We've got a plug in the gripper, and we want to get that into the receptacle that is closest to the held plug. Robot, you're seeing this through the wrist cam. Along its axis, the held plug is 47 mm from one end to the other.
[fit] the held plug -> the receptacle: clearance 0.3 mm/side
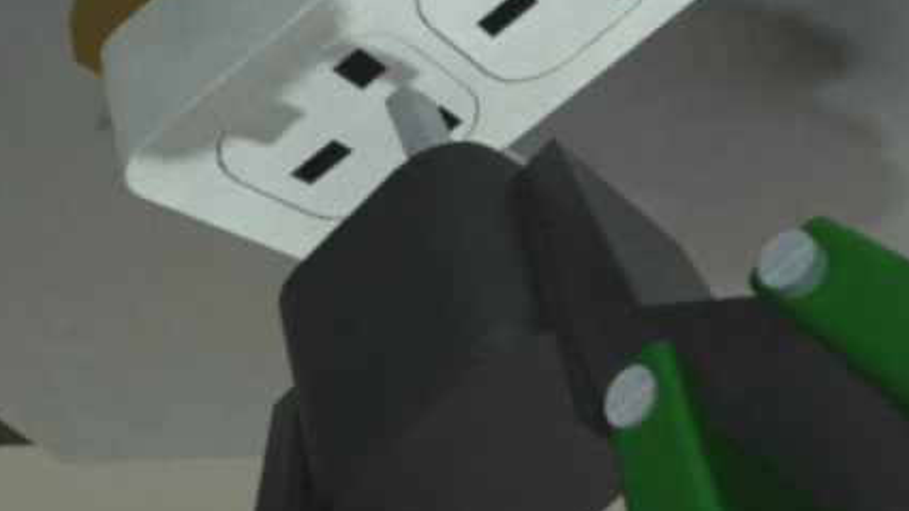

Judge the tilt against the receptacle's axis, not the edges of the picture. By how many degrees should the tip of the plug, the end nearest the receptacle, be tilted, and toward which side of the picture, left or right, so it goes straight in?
2° to the left

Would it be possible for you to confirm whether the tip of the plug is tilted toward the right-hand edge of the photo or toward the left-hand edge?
It is tilted toward the right-hand edge.

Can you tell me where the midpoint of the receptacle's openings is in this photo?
(357, 134)

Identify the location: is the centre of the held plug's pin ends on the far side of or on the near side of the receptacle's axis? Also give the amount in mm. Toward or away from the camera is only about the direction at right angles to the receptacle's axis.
near side, 2 mm

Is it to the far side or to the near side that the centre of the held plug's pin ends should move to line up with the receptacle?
far side

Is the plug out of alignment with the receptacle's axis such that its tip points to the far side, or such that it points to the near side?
far side

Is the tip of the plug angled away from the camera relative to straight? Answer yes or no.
yes

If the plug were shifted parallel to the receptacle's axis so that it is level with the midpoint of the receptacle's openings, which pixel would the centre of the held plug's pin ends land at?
(386, 111)

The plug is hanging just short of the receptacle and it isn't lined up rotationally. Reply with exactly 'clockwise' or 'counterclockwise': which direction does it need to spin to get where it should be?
clockwise

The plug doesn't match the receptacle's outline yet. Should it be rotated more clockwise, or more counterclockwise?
It should be rotated more clockwise.

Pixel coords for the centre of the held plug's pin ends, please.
(415, 173)

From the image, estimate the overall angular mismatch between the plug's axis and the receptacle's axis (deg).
10 degrees
